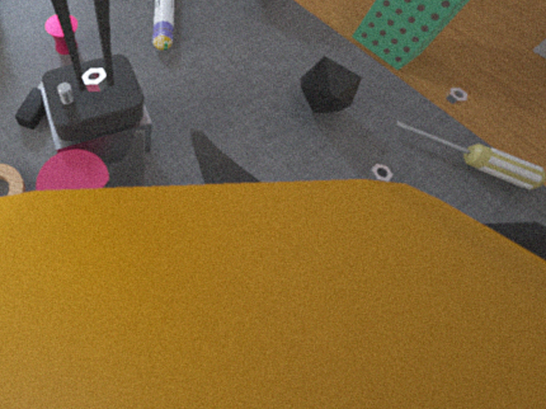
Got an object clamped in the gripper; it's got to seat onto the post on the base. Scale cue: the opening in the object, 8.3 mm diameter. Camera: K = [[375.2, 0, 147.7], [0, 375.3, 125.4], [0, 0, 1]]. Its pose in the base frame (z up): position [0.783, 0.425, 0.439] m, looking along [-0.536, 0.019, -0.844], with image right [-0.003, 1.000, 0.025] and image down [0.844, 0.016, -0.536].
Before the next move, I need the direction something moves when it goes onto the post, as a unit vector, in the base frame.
[0.00, 0.00, -1.00]
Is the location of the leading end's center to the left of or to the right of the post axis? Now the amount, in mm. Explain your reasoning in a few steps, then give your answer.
Leading end at (96, 84), post at (64, 87)
Gap along the axis ≈ 2.9 mm
Pushed straight on, it lands at (97, 87)
Its miss has a component of 32.4 px right
Scale that way ≈ 1.65 px/mm
Offset = 32.4 / 1.65 = 19.6 mm
Answer: Right, 19.6 mm
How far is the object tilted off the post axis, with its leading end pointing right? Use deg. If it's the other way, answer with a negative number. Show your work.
Leading end at (96, 84)
10 mm back along its center line: (92, 72)
If it were straight, that would be at (95, 73)
The difference has a component of 2.3 px left
At about 1.71 px/mm, that's 2.3 / 1.71 = 1.3 mm
Its rear end leans asin(1.3 / 10) = 7° that way, so its leading end points right
Answer: 7
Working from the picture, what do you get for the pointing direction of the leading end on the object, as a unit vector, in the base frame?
[0.15, 0.18, -0.97]
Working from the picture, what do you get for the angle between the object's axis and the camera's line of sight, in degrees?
50 deg
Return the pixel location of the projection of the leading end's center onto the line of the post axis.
(63, 84)
